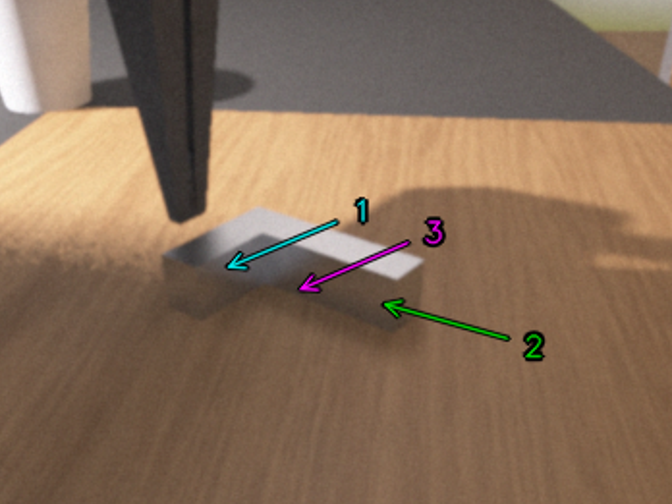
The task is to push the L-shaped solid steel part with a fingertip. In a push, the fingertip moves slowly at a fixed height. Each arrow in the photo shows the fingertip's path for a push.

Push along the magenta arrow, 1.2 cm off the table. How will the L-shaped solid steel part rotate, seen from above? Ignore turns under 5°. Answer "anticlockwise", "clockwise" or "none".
clockwise

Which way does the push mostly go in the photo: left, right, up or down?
left
